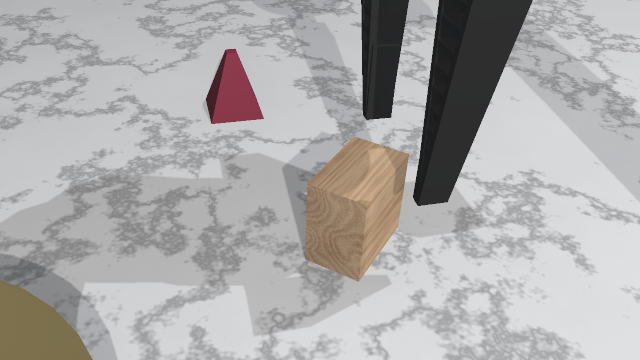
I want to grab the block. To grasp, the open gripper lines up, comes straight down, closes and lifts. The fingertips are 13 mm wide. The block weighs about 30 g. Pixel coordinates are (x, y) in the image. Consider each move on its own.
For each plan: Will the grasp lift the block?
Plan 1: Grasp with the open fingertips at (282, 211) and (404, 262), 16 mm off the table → Yes
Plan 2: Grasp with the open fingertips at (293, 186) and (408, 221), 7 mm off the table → Yes
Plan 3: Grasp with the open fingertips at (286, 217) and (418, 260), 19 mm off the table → Yes
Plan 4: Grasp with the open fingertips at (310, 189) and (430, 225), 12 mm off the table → Yes
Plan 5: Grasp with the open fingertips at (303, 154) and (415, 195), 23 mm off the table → Yes
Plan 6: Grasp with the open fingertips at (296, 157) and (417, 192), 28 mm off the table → Yes
